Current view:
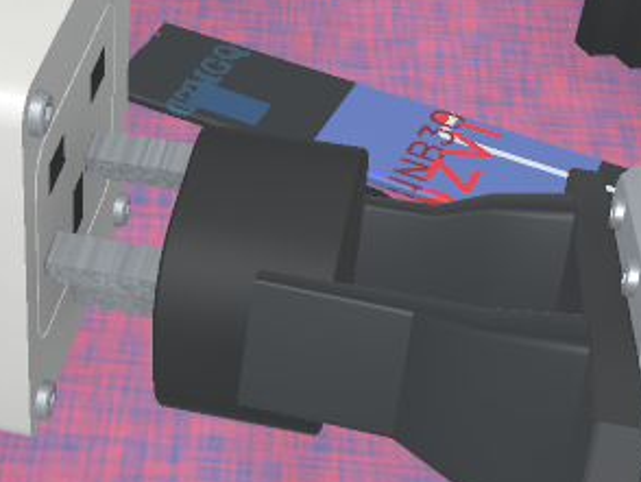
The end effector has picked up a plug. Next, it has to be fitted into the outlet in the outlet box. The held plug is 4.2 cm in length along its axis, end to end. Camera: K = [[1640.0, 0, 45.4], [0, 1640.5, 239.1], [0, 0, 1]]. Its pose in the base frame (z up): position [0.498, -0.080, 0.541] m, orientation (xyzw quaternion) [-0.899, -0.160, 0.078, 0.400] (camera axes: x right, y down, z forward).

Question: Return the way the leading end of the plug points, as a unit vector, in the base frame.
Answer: [-1.00, -0.07, -0.02]
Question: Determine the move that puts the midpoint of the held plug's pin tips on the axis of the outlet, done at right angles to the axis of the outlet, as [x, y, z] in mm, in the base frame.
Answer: [-0.3, 4.1, 11.9]
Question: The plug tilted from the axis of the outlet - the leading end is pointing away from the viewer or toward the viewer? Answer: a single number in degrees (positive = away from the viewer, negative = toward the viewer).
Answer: 1
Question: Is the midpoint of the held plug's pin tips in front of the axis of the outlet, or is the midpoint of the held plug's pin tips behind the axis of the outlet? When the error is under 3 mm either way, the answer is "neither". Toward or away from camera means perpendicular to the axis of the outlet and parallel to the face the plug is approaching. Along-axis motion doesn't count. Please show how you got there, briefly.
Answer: Leading end at (73, 245), outlet at (77, 168)
Gap along the axis ≈ 0.4 mm
Pushed straight in, it lands at (70, 244)
Its miss has a component of 6.6 px away from the viewer
Scale that way ≈ 1.36 px/mm
Offset = 6.6 / 1.36 = 4.9 mm
=> behind
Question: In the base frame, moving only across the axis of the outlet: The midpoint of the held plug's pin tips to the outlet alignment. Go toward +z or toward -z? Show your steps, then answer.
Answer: Move toward the bottom of the picture ≈ -11.6 mm, along [0.05, -0.67, -0.74]
Move away from the viewer ≈ -4.9 mm, along [-0.05, 0.74, -0.67]
z: -11.6 × -0.74 + -4.9 × -0.67 = 11.9 mm
=> +z
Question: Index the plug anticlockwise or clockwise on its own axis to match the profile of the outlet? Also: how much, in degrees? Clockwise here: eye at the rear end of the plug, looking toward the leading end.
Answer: 6° clockwise
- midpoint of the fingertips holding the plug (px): (273, 285)
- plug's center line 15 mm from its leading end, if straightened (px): (168, 263)
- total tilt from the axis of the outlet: 1°
